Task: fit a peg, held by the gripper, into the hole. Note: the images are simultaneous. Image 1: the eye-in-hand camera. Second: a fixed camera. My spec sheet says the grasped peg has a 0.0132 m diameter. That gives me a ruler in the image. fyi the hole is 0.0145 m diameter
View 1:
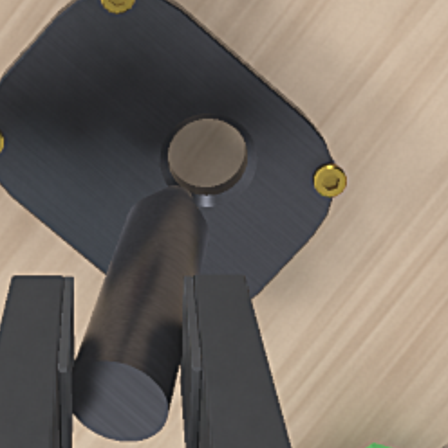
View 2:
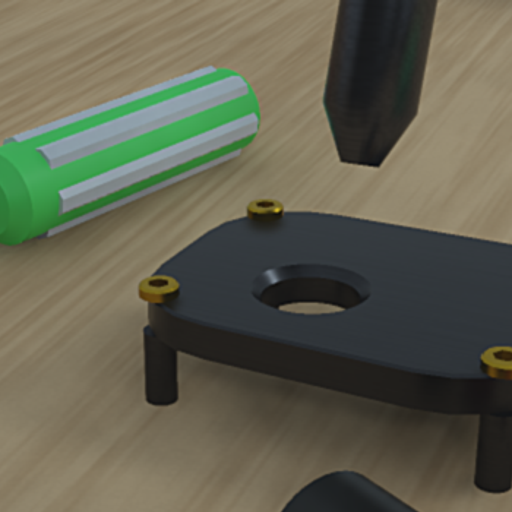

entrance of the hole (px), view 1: x=208, y=160
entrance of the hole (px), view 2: x=310, y=287
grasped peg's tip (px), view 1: x=176, y=199
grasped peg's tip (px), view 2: x=359, y=165
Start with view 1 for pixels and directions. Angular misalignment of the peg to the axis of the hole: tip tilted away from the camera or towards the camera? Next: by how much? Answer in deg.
towards, 12.7°
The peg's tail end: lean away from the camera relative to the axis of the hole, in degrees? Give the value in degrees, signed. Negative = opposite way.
+12.7
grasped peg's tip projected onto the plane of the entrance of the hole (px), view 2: x=354, y=282
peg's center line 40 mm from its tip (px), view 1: x=119, y=393
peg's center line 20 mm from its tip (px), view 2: x=384, y=19
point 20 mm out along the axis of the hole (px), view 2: x=313, y=156
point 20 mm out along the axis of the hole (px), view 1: x=219, y=203
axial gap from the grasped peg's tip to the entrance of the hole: 0.0180 m
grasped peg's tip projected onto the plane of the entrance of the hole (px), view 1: x=171, y=161
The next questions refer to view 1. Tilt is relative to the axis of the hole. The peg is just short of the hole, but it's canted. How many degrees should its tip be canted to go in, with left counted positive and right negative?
+16.0°
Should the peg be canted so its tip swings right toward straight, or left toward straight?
Left
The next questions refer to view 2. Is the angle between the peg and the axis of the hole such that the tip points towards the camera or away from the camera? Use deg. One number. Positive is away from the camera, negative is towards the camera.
-18.8
